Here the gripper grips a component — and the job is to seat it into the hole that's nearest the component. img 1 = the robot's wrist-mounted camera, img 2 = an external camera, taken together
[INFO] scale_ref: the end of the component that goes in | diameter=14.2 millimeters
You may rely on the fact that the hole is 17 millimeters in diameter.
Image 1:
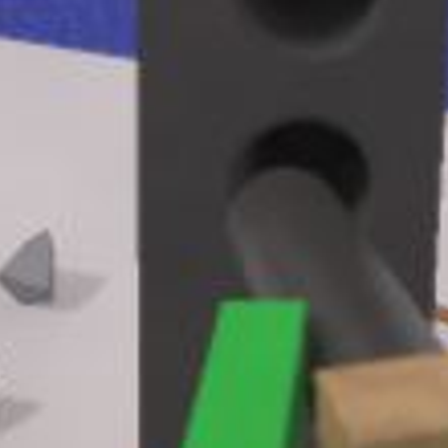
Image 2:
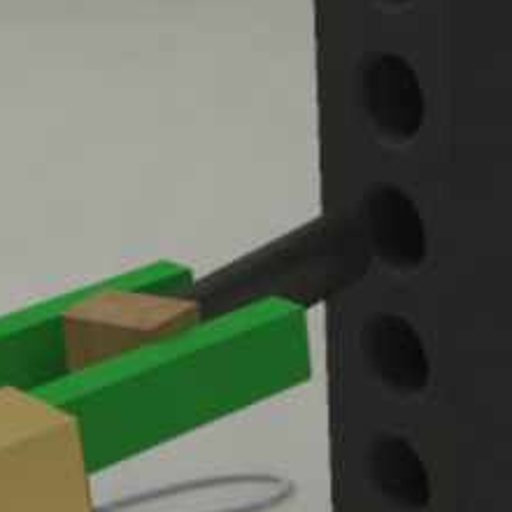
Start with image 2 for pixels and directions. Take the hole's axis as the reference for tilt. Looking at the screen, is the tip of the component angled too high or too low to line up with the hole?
Too high
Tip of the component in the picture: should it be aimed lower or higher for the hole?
lower
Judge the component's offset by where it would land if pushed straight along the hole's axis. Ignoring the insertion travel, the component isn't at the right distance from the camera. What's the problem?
It's too far from the camera.
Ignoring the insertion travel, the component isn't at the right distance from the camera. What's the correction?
Bring it closer to the camera.
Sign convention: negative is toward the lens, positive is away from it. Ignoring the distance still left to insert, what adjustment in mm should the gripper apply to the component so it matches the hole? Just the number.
-1.8
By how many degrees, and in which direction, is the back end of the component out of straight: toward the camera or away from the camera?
16°, toward the camera
